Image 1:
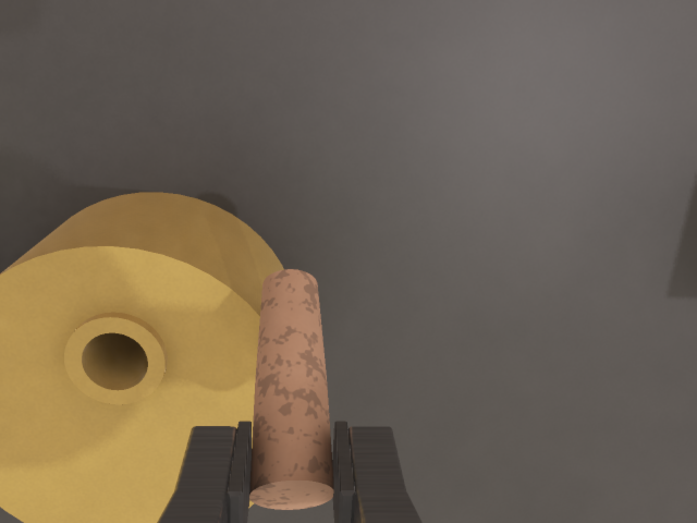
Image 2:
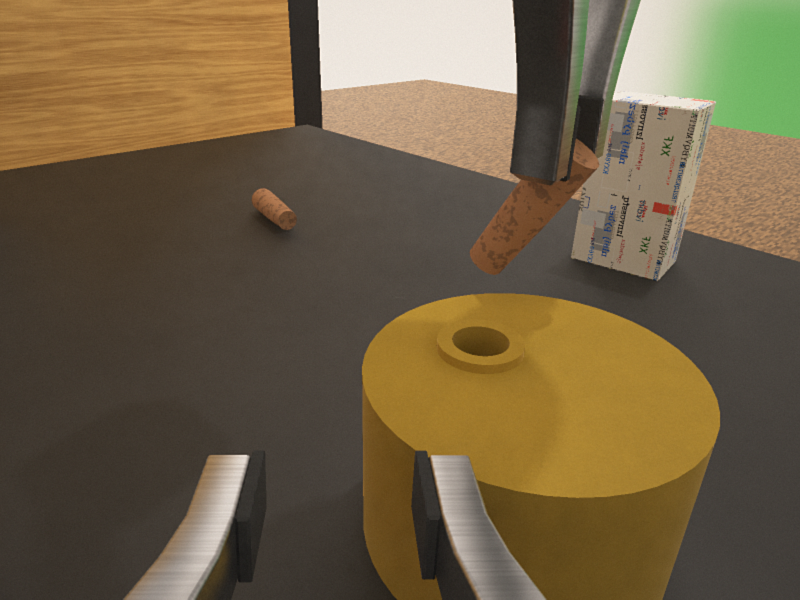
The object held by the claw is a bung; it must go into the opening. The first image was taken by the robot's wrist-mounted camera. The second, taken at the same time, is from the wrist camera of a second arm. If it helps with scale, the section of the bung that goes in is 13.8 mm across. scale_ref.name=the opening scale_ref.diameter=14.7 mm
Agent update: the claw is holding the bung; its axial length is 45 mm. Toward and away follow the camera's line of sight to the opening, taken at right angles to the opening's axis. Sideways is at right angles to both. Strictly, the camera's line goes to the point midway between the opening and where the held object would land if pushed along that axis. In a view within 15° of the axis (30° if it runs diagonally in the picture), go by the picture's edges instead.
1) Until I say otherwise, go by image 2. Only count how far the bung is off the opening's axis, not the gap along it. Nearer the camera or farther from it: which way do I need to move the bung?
Nearer the camera.

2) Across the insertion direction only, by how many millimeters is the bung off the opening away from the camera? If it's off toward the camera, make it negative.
+44 mm

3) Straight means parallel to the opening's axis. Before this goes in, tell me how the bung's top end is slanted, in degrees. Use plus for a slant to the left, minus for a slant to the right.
-29°

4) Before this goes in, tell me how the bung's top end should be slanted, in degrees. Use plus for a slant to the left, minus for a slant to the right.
+29°

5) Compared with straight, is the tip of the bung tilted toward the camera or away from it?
The tip is tilted 14° away from the camera.

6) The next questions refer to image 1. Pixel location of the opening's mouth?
(115, 362)

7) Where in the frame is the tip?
(290, 286)

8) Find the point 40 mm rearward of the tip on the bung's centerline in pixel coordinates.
(292, 467)

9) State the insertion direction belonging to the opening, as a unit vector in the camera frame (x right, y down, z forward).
[-0.07, -0.34, 0.94]

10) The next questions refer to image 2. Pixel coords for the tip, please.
(485, 260)

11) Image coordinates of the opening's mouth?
(480, 340)

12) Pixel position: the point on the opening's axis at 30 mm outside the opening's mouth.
(491, 230)

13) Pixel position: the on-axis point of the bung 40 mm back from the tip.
(565, 164)

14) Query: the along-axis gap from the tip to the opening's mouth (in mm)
3 mm

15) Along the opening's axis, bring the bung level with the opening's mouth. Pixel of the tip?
(484, 269)

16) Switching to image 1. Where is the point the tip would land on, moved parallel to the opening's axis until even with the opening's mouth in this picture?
(290, 280)
